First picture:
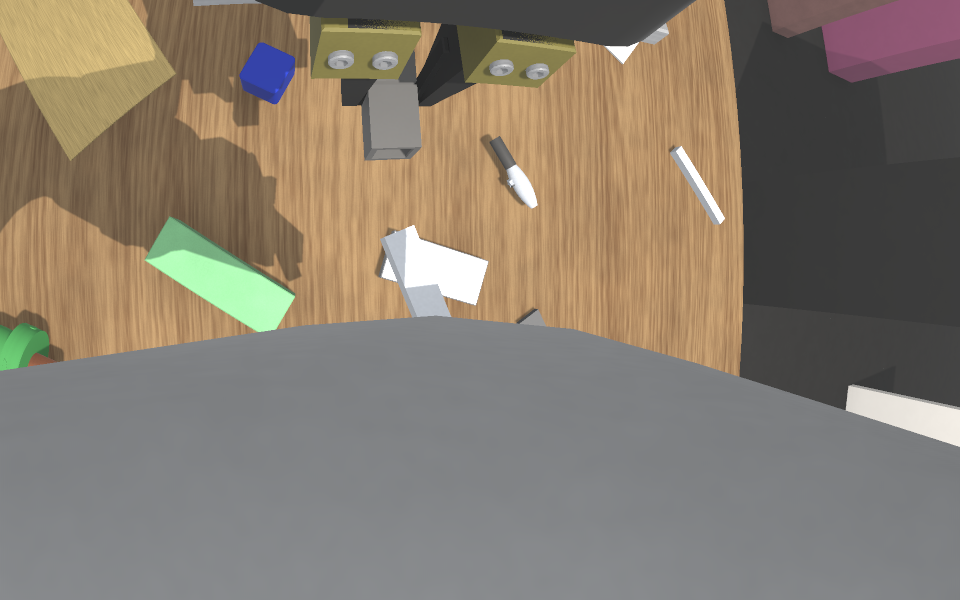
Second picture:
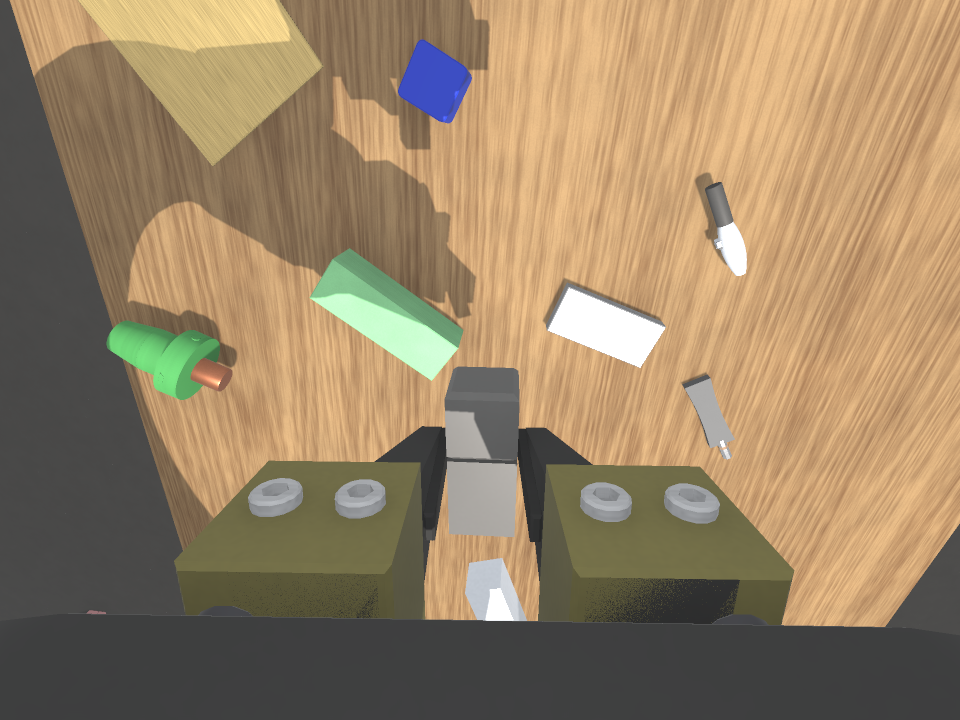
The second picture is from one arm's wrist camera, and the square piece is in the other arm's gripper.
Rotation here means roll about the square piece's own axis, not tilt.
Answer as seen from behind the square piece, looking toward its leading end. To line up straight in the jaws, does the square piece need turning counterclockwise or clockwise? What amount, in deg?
21.2° counterclockwise
